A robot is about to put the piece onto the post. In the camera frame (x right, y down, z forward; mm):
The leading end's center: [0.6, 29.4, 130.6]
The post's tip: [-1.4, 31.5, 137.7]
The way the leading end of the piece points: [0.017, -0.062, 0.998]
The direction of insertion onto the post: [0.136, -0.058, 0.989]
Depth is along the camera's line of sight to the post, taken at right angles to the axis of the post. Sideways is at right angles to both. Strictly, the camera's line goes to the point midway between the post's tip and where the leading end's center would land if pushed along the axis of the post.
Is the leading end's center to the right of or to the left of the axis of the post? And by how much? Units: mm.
1.6 mm right
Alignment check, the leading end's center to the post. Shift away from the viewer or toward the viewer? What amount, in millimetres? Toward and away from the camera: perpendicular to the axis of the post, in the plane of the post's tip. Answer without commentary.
3.6 mm away
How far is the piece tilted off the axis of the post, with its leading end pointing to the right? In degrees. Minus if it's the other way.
-6
